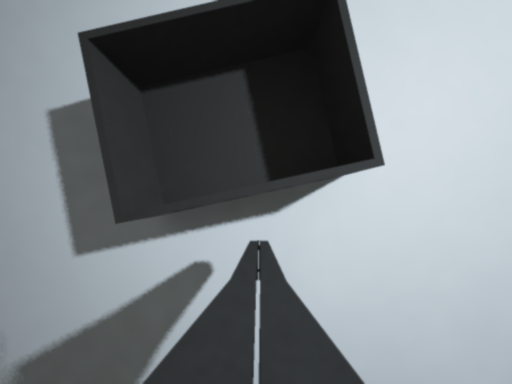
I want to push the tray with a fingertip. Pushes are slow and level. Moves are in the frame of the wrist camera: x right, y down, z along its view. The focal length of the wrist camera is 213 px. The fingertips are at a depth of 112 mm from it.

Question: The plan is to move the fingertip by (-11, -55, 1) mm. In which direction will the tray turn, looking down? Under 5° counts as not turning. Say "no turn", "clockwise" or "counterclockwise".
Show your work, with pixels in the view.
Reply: The push goes from (259, 246) to (238, 142).
In the view, it goes mostly up.
The center of mass is at (235, 120). Projected to the push's height, it's at (231, 109).
The push's line passes through the center of mass.
Pushing up, through the center of mass, slides it with almost no turn.
Answer: no turn
